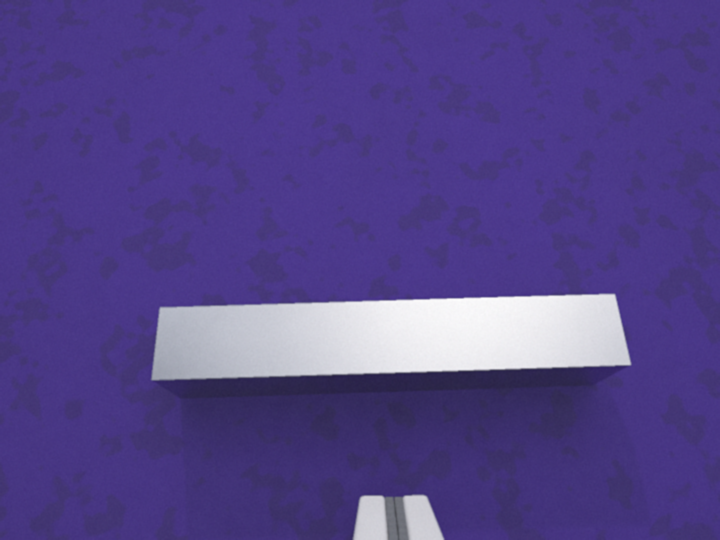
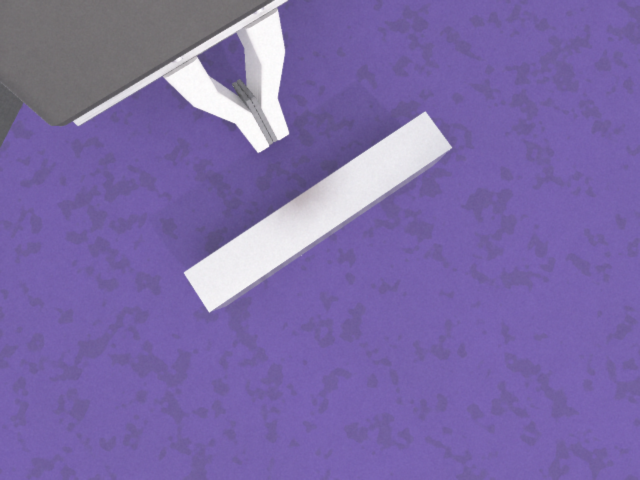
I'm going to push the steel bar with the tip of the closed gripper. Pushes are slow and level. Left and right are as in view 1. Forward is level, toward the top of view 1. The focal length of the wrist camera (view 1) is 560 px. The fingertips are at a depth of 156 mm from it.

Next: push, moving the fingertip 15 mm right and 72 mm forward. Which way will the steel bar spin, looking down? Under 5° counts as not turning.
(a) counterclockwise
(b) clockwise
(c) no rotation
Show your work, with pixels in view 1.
The push goes from (393, 531) to (435, 290).
In view 1, it goes mostly up.
The center of mass is at (388, 348).
The push's line passes right of the center of mass.
Pushing up, right of the center of mass, turns it counterclockwise.
Answer: a

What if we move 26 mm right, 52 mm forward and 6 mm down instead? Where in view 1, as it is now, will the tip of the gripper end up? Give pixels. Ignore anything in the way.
(469, 355)
